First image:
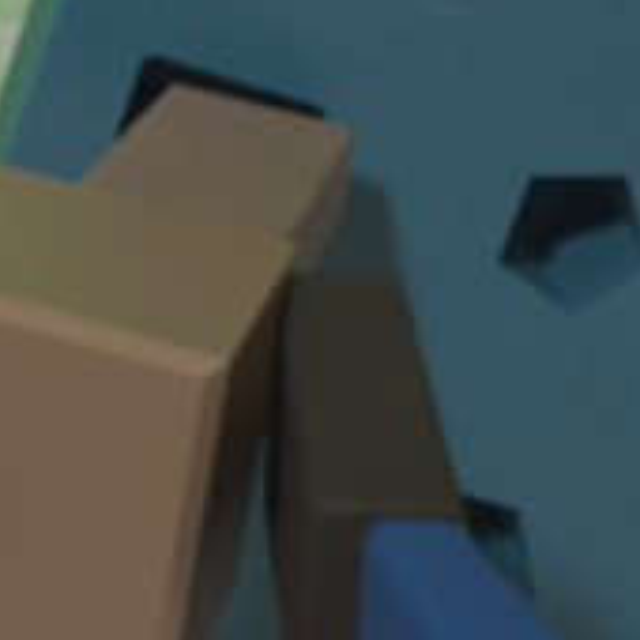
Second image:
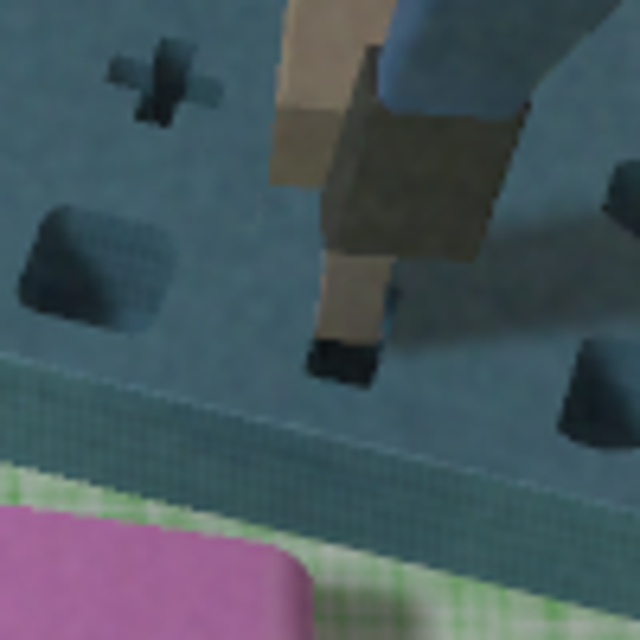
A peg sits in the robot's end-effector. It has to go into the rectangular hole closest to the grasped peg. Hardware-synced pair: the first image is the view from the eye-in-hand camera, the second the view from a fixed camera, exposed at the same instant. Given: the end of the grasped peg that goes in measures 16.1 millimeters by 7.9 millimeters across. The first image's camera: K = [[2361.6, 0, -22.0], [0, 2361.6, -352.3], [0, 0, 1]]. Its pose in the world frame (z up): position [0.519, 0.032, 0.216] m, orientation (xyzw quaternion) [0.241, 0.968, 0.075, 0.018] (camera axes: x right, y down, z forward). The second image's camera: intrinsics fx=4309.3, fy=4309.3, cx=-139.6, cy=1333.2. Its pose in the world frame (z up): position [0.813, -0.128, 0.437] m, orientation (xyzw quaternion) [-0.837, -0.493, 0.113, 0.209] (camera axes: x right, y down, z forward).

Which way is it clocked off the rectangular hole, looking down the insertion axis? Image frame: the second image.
Counterclockwise
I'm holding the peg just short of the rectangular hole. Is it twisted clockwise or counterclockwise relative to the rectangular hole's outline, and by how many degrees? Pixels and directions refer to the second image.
Counterclockwise, 9 degrees.
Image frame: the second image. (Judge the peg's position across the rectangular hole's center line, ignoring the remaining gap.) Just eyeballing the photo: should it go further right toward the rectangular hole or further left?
It should go further right.
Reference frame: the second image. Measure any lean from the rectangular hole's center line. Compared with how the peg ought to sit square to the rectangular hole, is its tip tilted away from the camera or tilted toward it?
Away from the camera
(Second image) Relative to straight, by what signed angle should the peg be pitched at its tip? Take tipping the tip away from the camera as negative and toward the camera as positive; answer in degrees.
+19°
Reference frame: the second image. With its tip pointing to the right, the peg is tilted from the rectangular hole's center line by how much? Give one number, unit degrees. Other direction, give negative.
1
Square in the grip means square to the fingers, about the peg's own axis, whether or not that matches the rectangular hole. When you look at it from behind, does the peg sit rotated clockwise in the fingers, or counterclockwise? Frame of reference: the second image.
clockwise
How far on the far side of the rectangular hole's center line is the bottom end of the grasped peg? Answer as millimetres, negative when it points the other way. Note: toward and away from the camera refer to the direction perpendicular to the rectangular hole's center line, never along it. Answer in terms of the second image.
2
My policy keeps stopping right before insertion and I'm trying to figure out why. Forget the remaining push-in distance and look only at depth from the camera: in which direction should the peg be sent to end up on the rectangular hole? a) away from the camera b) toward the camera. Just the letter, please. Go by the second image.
b
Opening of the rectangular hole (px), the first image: [221, 126]
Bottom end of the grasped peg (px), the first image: [254, 151]
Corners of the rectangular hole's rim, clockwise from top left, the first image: [144, 51], [331, 109], [297, 201], [112, 143]
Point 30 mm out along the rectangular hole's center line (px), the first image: [262, 270]
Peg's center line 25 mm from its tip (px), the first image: [185, 243]
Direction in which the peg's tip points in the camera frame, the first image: [0.31, -0.07, 0.95]
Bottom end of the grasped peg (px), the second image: [353, 279]
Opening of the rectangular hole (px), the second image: [352, 331]
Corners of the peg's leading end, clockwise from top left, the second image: [328, 214], [392, 220], [378, 344], [314, 338]
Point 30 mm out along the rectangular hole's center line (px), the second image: [382, 161]
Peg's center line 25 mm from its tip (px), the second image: [365, 194]
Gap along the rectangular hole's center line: 7 mm
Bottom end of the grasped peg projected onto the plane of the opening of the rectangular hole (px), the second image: [346, 318]
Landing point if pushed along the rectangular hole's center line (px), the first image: [244, 120]
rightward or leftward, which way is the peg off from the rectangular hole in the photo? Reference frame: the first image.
rightward
